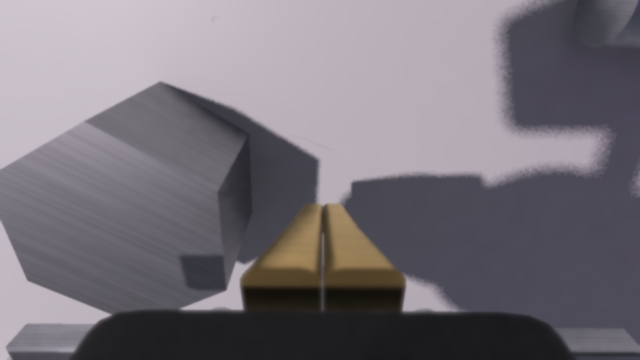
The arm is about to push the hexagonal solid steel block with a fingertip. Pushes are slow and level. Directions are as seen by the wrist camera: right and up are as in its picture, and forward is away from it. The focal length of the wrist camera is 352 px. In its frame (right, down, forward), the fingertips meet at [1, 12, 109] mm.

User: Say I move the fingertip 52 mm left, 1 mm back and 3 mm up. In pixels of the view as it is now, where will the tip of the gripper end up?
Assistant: [152, 208]

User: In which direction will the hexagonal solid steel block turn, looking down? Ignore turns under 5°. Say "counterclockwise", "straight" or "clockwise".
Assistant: straight
